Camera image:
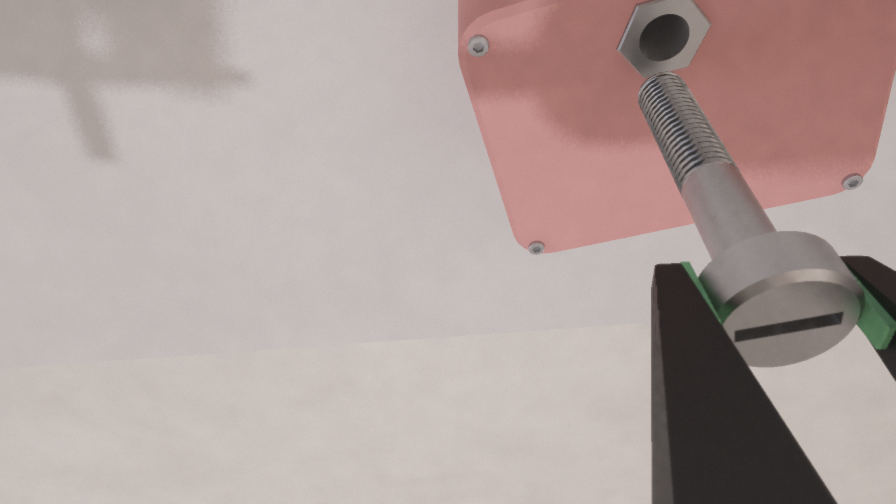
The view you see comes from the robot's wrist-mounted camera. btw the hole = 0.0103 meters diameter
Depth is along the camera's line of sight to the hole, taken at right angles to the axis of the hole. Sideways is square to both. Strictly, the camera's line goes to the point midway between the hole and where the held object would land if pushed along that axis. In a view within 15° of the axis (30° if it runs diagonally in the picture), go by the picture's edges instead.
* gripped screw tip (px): [660, 92]
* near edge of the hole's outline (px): [654, 18]
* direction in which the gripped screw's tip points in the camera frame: [0.01, -0.67, 0.74]
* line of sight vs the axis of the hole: 30°
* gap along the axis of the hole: 7.6 mm
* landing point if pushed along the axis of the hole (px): [652, 75]
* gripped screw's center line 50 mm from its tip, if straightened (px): [740, 259]
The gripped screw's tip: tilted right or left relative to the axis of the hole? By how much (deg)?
left, 1°
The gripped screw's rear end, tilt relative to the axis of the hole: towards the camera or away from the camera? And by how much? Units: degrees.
towards, 2°
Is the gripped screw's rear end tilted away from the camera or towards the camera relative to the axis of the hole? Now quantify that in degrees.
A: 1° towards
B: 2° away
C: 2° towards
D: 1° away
C
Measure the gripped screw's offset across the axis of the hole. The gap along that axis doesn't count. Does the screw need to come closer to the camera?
Yes.
